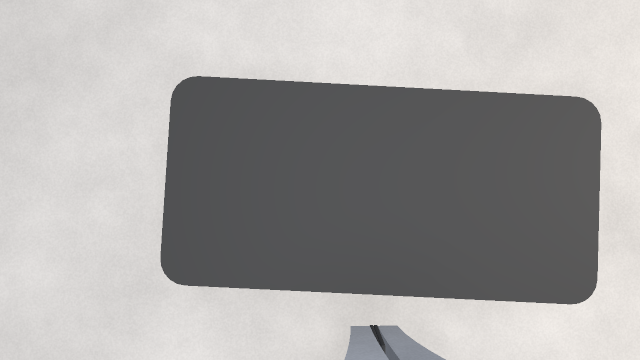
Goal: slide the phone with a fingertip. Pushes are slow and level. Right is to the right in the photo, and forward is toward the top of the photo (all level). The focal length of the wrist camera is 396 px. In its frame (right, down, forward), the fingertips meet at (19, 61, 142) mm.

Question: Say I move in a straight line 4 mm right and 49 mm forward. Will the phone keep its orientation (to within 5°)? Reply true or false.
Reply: true
